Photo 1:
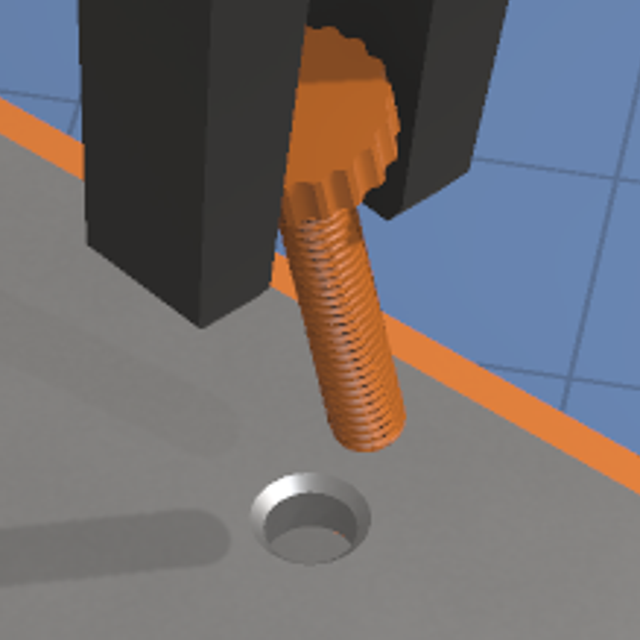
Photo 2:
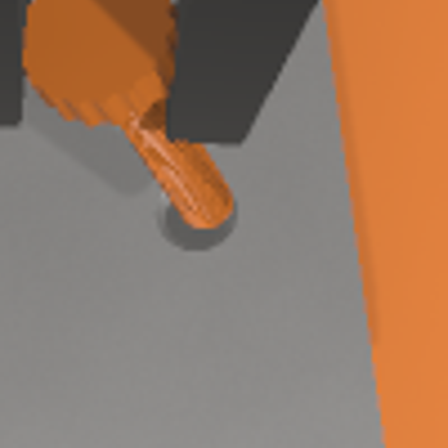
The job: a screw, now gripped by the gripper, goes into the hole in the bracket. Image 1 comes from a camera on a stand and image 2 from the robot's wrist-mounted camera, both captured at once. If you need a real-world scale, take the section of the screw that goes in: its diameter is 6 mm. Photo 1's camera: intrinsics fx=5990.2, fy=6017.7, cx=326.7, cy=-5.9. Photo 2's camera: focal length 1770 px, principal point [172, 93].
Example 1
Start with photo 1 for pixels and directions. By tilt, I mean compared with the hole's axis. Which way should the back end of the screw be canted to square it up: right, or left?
It should be canted right.

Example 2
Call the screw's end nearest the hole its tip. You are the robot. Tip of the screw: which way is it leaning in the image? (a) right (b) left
a

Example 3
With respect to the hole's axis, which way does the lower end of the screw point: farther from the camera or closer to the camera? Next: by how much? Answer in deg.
Farther, 8.8°

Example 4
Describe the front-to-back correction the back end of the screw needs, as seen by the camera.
Leaning away from the camera

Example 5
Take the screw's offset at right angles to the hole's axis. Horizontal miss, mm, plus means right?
4.4 mm

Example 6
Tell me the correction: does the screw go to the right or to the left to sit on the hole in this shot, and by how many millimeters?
To the left, 4.4 millimeters

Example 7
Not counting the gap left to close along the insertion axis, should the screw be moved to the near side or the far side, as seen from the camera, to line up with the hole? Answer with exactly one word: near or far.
far
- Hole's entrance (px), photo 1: [310, 518]
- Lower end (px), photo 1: [368, 422]
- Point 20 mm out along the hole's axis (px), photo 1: [309, 341]
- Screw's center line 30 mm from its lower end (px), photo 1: [311, 192]
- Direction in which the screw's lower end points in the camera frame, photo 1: [0.14, 0.61, 0.78]
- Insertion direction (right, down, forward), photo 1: [0.00, 0.73, 0.69]
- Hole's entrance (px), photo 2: [196, 212]
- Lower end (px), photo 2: [207, 204]
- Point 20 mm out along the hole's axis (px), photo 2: [188, 139]
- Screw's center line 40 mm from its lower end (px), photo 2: [95, 33]
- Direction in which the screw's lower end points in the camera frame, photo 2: [0.26, 0.43, 0.87]
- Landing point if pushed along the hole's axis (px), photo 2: [211, 249]
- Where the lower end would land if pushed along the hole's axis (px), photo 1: [367, 536]

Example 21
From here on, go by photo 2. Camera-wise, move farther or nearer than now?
Farther

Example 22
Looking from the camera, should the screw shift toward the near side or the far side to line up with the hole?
Far side

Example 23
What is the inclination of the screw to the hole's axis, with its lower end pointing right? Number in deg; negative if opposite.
11.8

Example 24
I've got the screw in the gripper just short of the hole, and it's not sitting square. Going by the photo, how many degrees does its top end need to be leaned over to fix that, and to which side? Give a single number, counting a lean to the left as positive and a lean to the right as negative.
-11.8°
